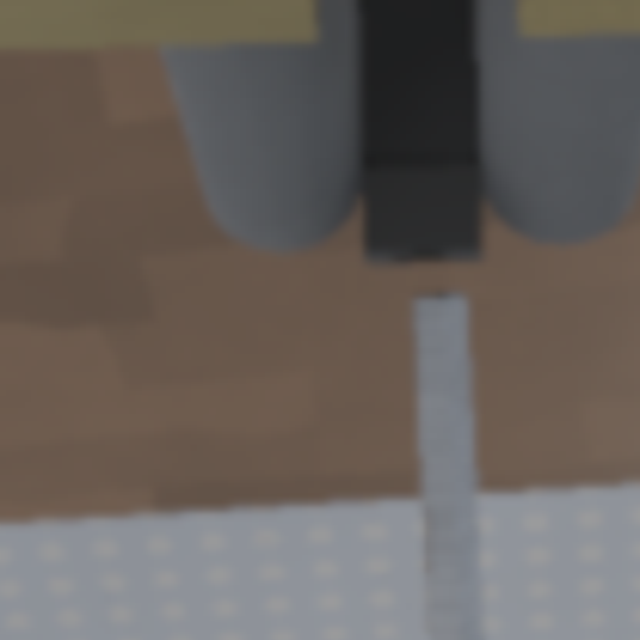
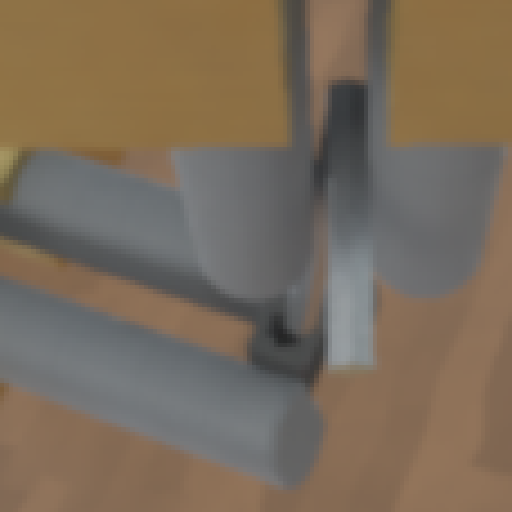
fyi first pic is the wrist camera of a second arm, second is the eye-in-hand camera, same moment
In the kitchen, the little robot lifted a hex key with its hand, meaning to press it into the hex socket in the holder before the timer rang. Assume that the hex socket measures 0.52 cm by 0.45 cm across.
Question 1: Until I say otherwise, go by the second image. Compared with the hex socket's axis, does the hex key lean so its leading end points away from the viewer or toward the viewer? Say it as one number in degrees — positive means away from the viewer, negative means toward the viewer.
1

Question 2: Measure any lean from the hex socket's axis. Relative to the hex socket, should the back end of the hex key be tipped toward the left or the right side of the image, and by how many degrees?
Toward the left side, 5 degrees

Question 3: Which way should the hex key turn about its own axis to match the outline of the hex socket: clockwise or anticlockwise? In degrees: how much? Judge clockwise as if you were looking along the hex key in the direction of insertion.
Can't tell exactly from this view: somewhere between 32° clockwise and 1° anticlockwise. I'd look again from closer, or from another side.

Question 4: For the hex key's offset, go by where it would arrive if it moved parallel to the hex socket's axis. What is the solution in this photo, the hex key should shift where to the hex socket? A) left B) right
A

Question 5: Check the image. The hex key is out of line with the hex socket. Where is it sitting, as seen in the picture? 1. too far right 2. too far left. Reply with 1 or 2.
1
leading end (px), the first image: (438, 294)
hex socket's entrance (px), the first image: (423, 257)
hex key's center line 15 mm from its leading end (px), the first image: (449, 500)
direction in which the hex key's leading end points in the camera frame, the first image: [-0.05, -0.99, 0.12]
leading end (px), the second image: (300, 321)
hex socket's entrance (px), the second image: (285, 329)
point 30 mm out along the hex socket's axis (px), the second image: (276, 255)
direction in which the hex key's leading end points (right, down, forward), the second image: [-0.08, 0.39, 0.92]
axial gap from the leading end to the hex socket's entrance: 2.5 mm
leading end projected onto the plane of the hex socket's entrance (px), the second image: (300, 327)
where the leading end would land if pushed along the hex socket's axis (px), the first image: (437, 259)
